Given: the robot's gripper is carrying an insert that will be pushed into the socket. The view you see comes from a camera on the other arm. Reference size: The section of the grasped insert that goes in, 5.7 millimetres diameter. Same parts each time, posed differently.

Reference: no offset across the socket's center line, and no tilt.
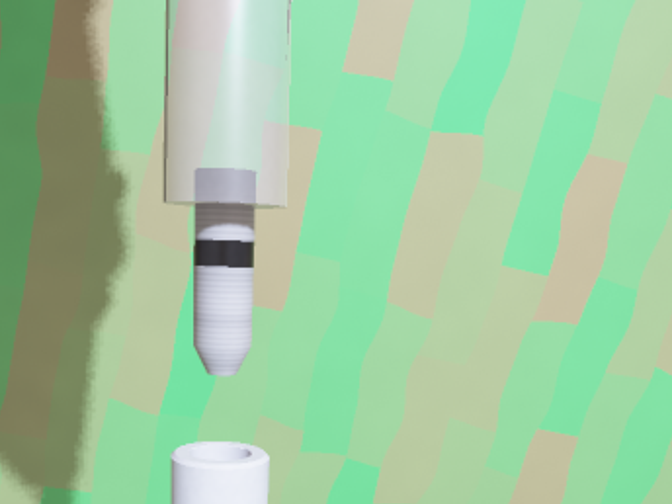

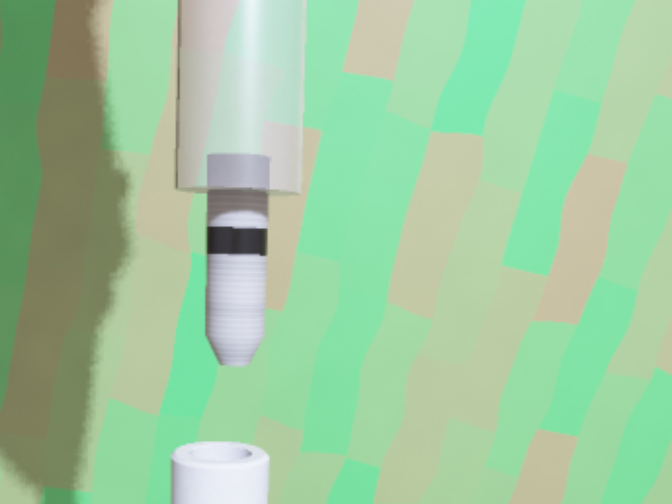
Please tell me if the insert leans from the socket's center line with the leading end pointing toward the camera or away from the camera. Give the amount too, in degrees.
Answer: 0 degrees

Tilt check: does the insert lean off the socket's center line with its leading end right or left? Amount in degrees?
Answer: 0 degrees

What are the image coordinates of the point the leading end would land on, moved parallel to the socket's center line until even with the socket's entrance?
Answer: (231, 455)

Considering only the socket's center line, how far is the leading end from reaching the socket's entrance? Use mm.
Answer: 9 mm
